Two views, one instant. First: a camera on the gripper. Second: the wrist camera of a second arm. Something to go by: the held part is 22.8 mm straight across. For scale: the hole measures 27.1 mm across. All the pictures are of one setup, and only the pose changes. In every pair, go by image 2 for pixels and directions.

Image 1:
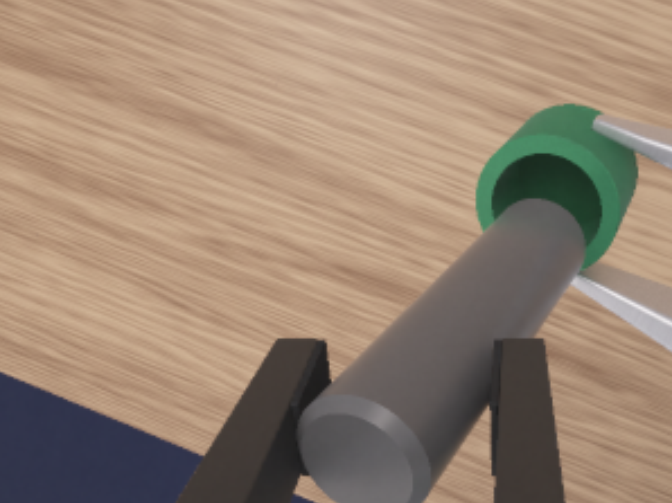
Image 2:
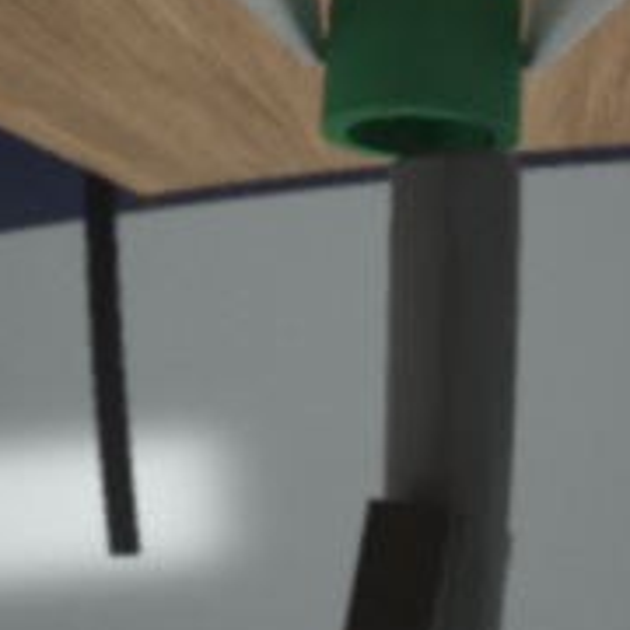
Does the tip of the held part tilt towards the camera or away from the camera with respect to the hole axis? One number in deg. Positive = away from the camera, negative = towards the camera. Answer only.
-4
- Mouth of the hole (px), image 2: [420, 138]

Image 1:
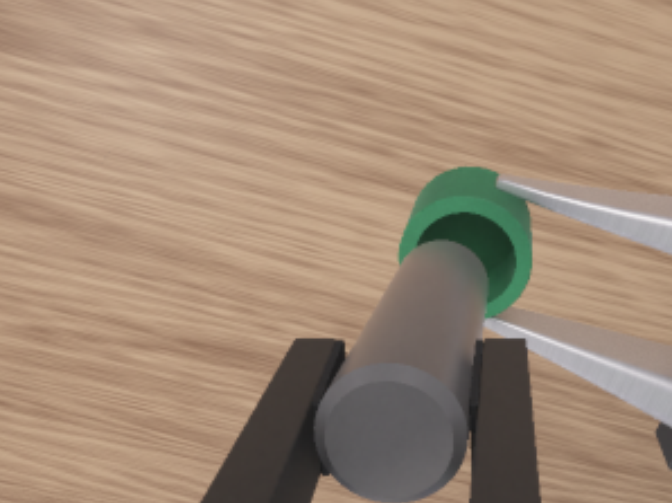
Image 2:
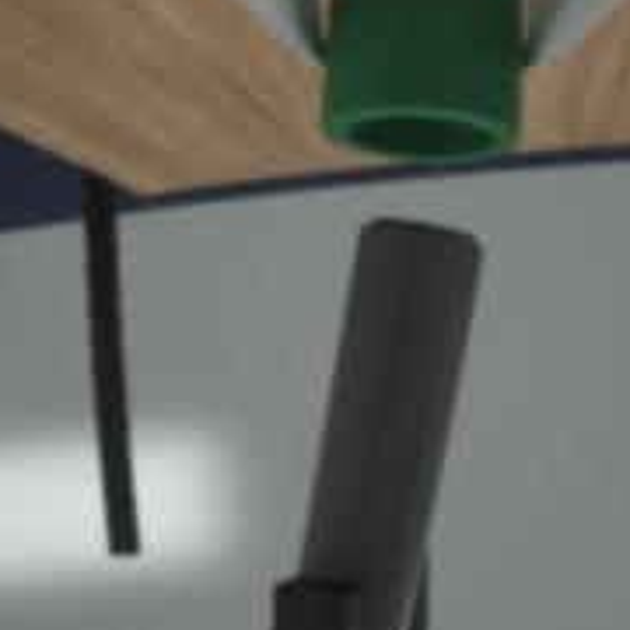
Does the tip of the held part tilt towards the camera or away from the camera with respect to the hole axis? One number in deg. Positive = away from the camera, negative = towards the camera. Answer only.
-3
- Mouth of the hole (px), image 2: [420, 138]

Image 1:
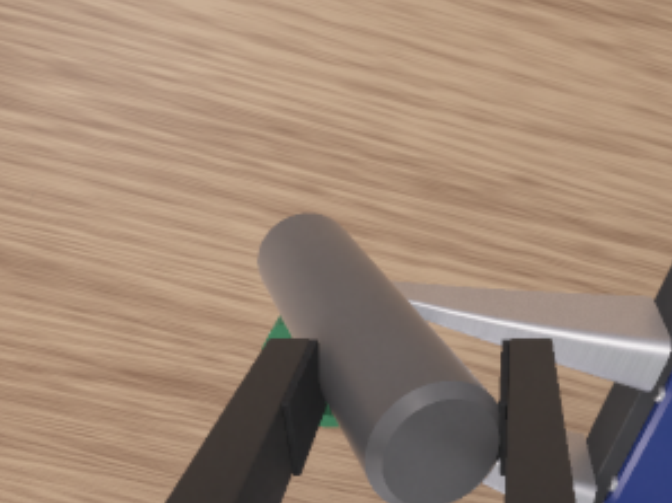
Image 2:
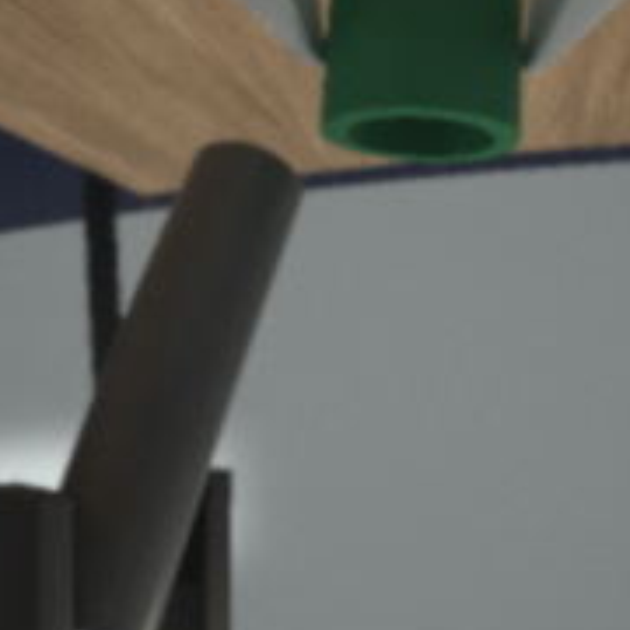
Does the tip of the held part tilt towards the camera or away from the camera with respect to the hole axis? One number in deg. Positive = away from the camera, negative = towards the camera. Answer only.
+23
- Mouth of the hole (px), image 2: [420, 138]

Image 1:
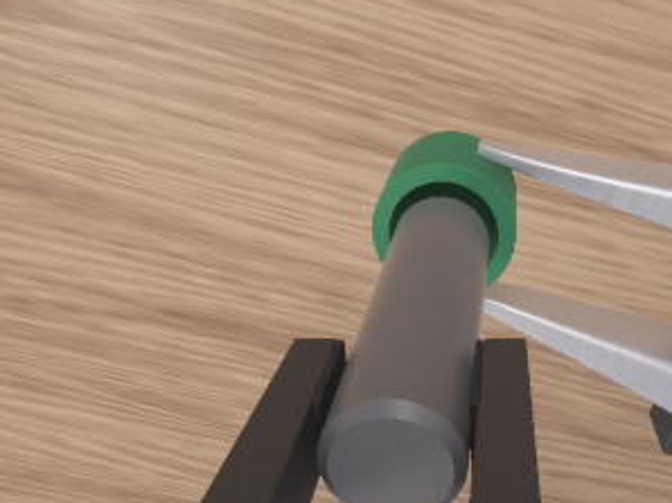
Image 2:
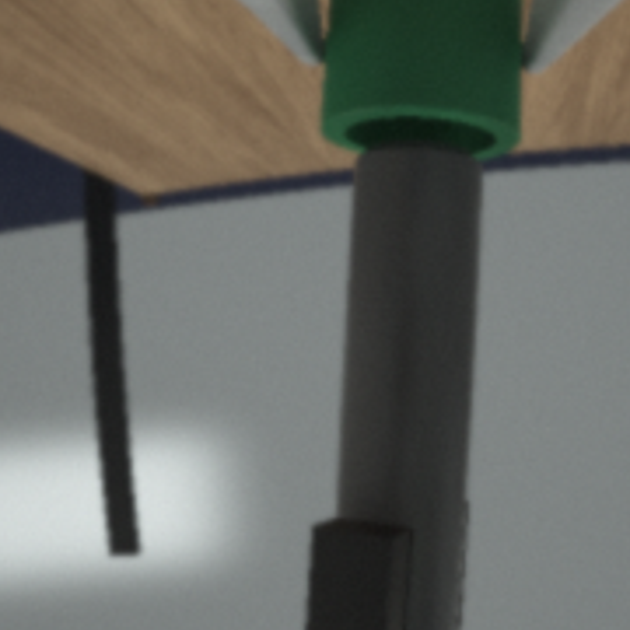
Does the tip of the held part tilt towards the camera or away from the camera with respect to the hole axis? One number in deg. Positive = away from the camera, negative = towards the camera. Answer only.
0
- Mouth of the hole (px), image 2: [420, 138]

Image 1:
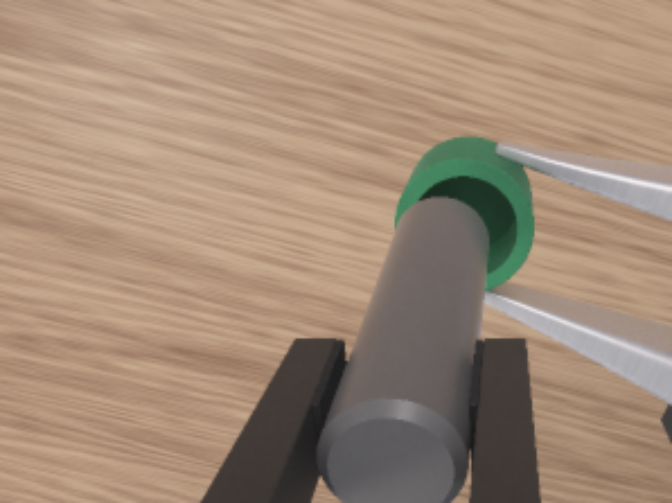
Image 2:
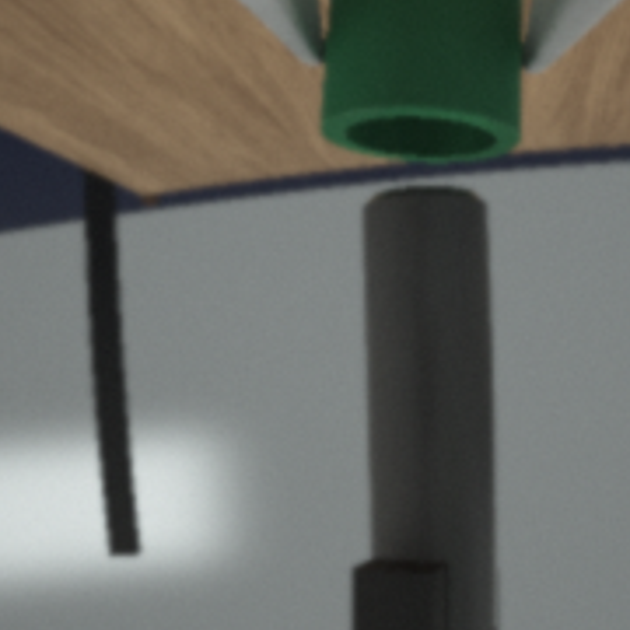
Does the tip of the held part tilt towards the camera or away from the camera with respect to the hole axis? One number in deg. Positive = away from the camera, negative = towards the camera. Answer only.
+1
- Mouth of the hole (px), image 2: [420, 138]

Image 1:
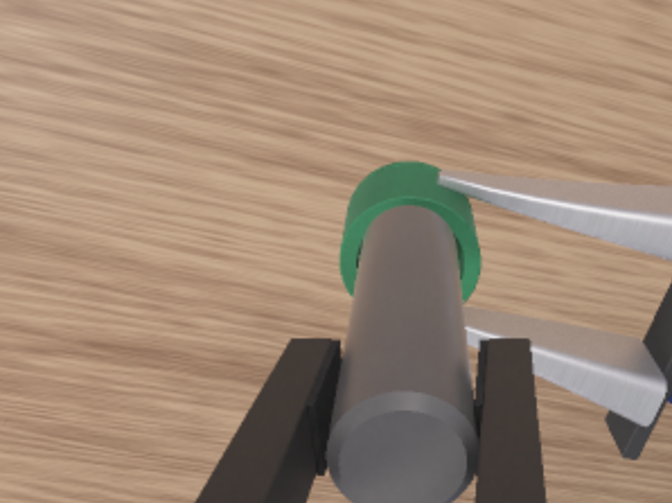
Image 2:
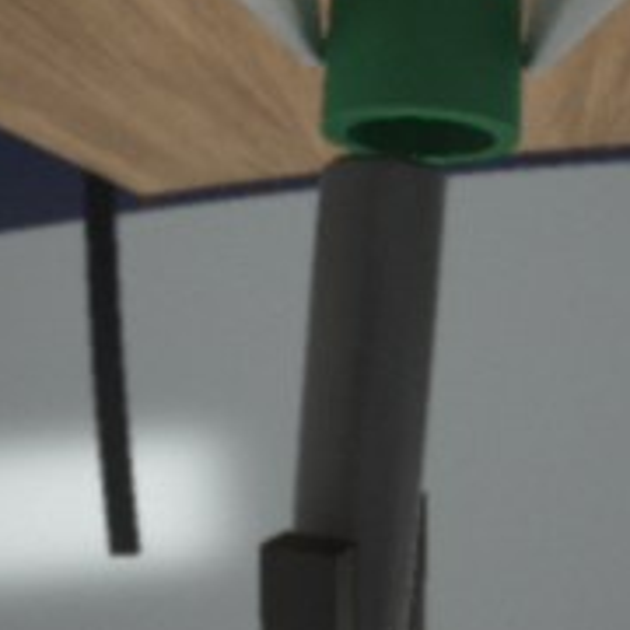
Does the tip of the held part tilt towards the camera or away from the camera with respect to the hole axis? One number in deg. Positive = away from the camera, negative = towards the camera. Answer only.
-1
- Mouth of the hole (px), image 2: [420, 138]
